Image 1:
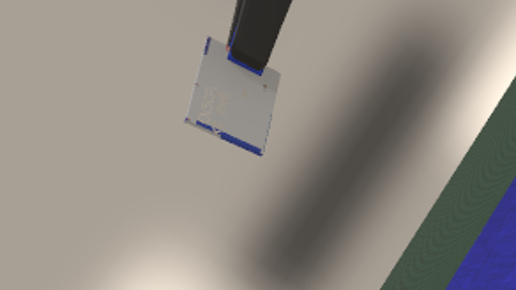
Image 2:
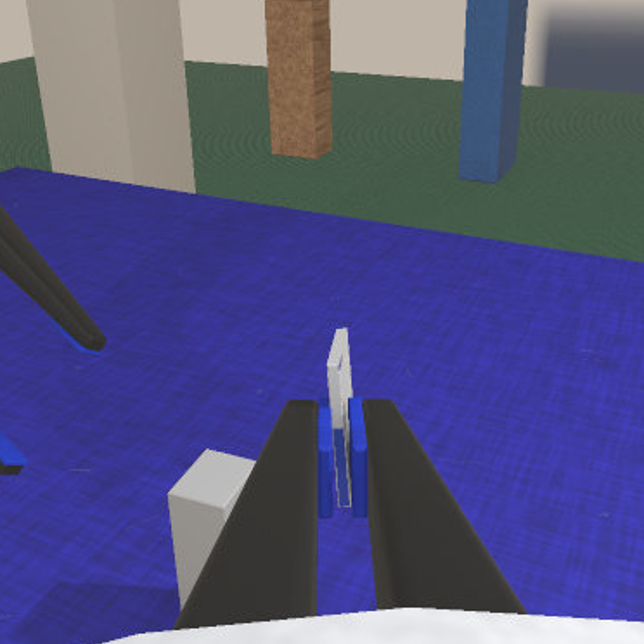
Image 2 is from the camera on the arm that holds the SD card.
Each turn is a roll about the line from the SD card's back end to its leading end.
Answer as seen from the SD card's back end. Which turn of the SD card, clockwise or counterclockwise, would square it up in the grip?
Clockwise
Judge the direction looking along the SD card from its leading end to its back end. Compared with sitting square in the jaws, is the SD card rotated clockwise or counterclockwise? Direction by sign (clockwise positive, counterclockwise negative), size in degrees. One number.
+4
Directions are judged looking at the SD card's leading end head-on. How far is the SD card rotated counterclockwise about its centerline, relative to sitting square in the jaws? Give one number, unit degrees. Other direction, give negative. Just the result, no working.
-4
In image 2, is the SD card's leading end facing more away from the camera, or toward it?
Away
